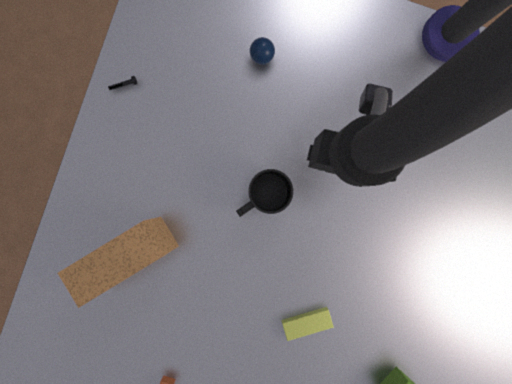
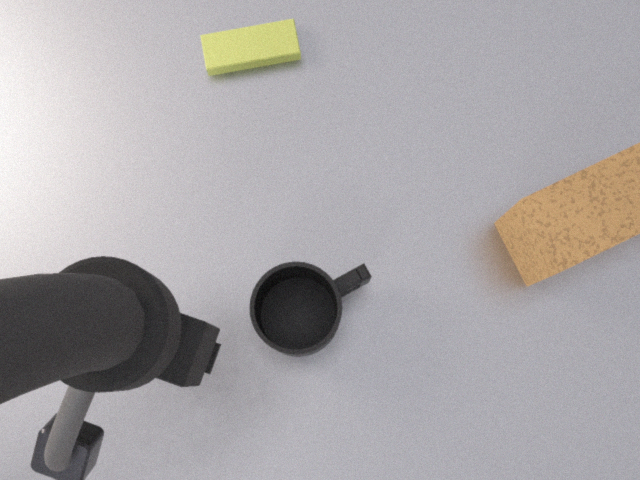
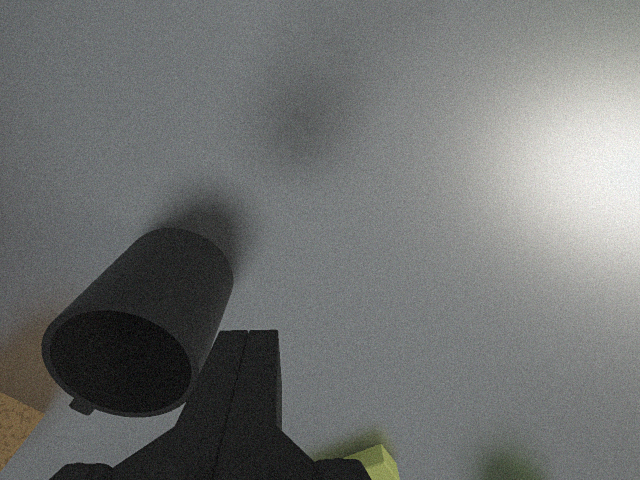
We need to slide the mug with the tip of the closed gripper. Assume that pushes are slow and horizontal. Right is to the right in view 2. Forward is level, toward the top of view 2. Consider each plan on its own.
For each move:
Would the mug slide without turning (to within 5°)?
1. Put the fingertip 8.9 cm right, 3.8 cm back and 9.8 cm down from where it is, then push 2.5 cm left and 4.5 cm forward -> No.
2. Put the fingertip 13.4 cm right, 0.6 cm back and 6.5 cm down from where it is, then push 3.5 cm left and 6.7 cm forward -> No.
